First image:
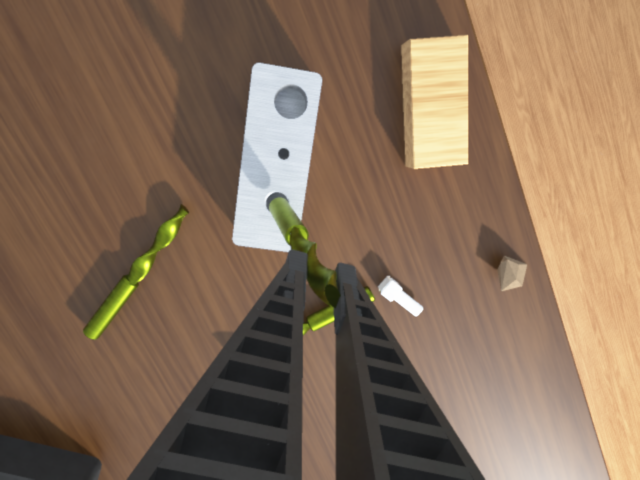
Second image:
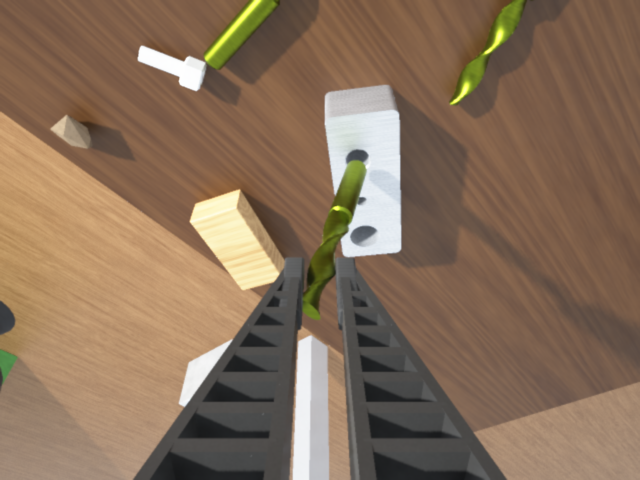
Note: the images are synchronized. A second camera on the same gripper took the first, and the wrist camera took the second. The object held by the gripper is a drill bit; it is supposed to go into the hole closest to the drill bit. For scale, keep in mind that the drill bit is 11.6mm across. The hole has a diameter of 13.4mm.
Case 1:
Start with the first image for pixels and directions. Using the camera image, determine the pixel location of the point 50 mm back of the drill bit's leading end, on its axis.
(298, 238)

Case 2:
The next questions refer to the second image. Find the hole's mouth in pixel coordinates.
(358, 160)

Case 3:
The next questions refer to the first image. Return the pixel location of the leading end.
(278, 206)

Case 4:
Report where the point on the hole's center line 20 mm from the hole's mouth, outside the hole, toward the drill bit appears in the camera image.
(276, 209)

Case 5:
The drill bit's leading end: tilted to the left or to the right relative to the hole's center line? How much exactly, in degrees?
left, 11 deg

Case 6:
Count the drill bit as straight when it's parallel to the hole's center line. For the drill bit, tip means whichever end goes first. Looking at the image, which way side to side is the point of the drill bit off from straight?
Left

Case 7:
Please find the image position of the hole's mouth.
(277, 203)

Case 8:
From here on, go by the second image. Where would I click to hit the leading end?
(356, 168)

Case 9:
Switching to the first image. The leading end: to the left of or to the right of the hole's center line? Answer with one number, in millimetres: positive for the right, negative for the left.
+1.1

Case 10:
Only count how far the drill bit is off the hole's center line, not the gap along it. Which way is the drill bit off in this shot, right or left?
It's off to the right.

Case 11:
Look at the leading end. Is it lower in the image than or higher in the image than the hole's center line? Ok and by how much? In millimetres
lower, 0.5 mm

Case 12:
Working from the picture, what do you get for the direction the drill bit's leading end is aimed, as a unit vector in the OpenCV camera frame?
[-0.26, -0.36, 0.89]

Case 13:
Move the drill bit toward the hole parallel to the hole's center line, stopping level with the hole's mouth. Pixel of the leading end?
(279, 204)

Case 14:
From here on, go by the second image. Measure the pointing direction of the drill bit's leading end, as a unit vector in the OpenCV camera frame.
[0.22, -0.60, 0.77]

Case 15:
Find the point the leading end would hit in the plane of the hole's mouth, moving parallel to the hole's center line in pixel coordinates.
(355, 160)

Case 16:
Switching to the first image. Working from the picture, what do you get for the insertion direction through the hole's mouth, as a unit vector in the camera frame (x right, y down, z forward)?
[-0.08, -0.23, 0.97]

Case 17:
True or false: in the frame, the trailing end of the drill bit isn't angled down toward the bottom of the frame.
False

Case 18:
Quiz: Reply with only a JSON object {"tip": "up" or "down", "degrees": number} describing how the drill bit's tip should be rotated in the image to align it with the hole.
{"tip": "down", "degrees": 8}

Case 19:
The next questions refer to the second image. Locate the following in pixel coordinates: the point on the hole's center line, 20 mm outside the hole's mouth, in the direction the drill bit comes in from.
(360, 181)

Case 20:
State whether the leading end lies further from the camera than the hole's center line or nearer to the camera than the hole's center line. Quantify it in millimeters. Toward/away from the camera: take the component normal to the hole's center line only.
nearer, 0.3 mm

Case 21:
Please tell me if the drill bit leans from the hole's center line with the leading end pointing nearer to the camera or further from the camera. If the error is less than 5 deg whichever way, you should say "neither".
further

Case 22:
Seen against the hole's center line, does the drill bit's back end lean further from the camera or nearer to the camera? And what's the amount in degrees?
nearer, 7 deg

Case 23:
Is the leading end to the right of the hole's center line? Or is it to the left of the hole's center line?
left

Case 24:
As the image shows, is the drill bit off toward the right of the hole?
No
